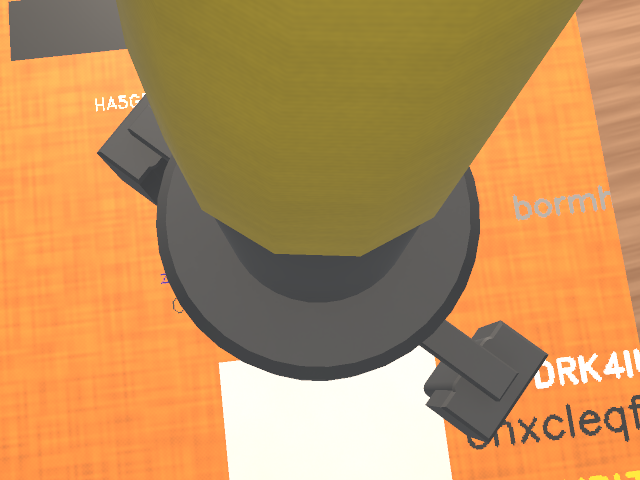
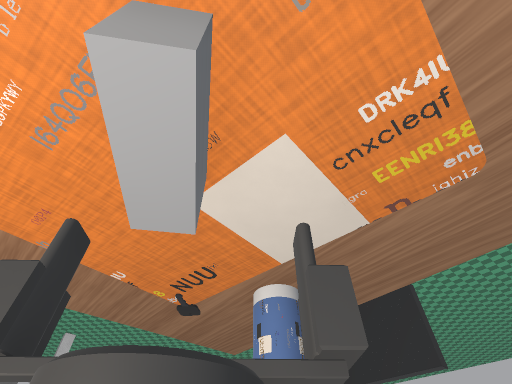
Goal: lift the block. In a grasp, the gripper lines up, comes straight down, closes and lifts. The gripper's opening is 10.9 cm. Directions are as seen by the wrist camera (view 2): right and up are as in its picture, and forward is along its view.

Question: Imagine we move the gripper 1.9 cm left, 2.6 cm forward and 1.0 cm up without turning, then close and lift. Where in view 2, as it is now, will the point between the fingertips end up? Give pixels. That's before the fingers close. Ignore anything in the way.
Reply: (168, 210)

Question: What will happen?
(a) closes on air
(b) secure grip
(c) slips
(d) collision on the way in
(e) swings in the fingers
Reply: b
